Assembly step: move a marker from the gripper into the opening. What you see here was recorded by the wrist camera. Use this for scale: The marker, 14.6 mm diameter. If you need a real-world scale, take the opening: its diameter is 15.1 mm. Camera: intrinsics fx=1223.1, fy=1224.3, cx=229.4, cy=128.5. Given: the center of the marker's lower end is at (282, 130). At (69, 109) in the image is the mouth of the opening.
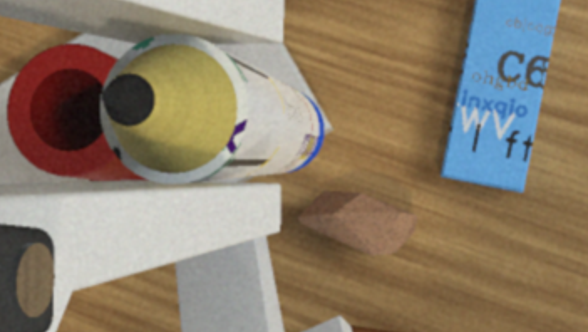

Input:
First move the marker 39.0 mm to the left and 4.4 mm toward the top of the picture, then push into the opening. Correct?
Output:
Not yet. Swing the marker's rear end 3 degrees toward the top of the picture, pivoting on its leading end. Then make that move, and push it straight in.
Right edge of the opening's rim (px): (110, 109)
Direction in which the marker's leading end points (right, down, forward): [0.16, 0.02, 0.99]
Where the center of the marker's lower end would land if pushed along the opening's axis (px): (284, 131)
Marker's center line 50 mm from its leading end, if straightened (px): (234, 104)
